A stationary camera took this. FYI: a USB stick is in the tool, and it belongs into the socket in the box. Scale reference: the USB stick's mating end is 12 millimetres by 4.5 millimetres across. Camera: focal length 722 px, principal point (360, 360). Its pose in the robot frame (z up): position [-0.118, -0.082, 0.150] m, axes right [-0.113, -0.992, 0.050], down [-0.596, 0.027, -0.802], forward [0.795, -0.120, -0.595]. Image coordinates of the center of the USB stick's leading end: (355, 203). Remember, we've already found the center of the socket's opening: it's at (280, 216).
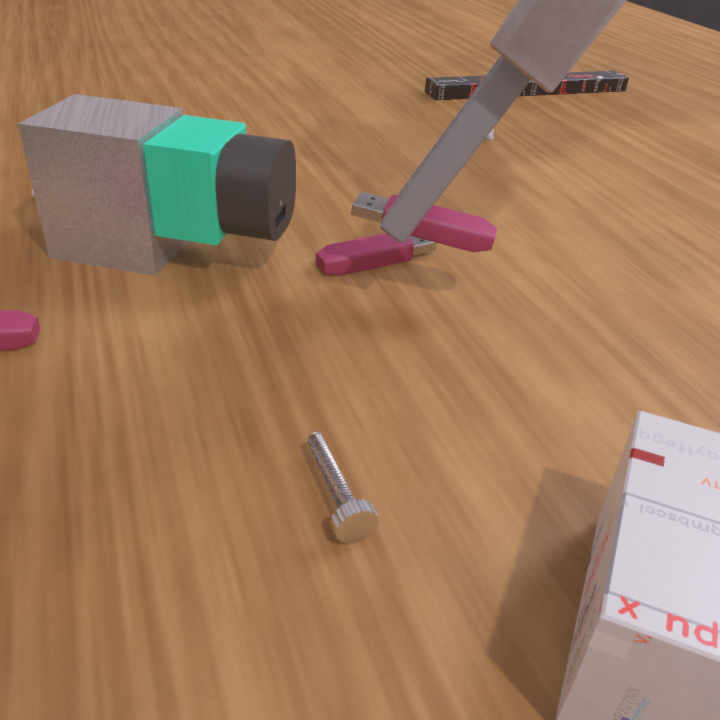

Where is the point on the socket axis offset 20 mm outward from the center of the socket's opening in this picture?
(330, 223)
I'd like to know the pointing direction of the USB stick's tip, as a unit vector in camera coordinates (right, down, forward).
[-0.96, -0.27, 0.11]
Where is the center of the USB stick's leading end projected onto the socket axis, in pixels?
(354, 227)
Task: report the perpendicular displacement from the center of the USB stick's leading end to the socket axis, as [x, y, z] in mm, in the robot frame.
[0.3, -0.1, -10.2]
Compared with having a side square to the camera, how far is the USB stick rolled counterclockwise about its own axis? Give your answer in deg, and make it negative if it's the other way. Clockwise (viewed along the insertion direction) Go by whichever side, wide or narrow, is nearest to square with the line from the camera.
27
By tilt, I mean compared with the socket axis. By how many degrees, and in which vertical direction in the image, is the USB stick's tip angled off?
6° up
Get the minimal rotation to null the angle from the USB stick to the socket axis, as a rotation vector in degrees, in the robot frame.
[-6, 2, 1]
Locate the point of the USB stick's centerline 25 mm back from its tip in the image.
(420, 219)
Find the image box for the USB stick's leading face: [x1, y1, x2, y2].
[350, 191, 360, 215]
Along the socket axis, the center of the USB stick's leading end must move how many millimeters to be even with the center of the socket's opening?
30 mm
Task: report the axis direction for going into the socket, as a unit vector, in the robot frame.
[0.34, 0.94, 0.00]
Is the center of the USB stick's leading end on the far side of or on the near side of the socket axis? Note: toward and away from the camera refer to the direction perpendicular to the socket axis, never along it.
Near side
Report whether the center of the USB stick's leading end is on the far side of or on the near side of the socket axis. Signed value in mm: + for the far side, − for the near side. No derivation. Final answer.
-5
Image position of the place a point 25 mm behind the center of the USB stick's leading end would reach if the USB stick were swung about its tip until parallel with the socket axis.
(421, 212)
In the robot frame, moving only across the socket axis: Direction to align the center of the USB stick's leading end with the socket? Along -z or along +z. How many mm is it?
10 mm -z
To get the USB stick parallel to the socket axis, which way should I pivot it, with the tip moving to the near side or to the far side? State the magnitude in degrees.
2° to the far side
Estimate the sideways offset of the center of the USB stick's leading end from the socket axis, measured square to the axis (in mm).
10
